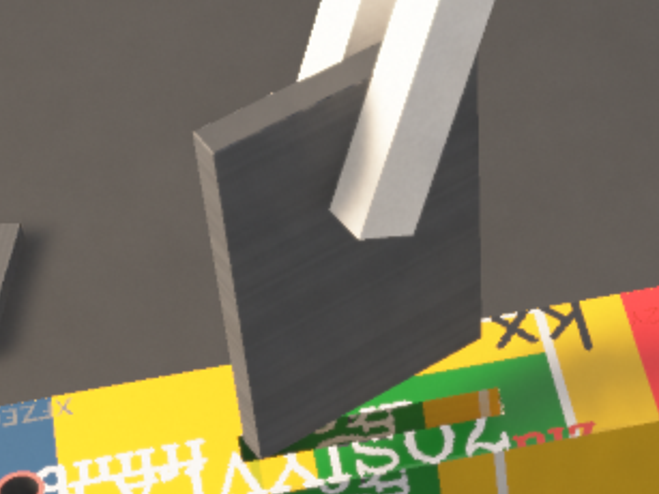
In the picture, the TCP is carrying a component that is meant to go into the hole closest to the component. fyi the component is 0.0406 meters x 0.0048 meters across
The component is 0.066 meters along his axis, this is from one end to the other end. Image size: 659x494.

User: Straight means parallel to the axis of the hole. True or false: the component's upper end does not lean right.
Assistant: false
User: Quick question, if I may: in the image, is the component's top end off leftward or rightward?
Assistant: It is off 3° rightward.
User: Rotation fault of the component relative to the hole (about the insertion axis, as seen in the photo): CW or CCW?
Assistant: CCW
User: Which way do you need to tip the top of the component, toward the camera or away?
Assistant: away
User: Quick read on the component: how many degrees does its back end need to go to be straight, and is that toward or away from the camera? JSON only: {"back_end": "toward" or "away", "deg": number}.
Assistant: {"back_end": "away", "deg": 5}
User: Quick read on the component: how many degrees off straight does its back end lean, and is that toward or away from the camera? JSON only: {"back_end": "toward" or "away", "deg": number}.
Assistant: {"back_end": "toward", "deg": 5}
